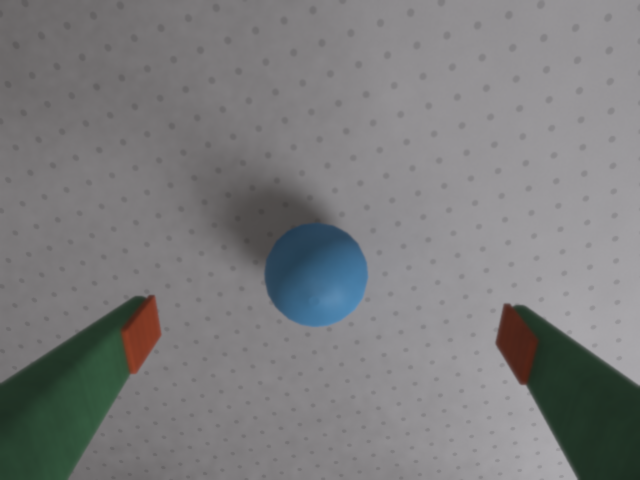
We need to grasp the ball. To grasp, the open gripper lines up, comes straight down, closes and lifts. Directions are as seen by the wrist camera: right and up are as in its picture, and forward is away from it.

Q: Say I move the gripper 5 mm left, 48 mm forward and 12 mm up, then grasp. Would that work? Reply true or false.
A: true

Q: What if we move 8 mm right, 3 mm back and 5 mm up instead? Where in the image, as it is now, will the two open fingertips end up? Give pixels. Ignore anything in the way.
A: (186, 296) and (538, 304)

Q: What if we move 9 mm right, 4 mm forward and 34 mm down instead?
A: (197, 439) and (527, 449)

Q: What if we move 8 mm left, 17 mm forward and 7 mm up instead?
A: (155, 281) and (447, 288)

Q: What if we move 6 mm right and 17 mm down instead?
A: (183, 382) and (523, 392)

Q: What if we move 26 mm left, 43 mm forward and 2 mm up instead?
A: (135, 287) and (373, 293)

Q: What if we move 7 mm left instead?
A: (130, 315) and (469, 323)
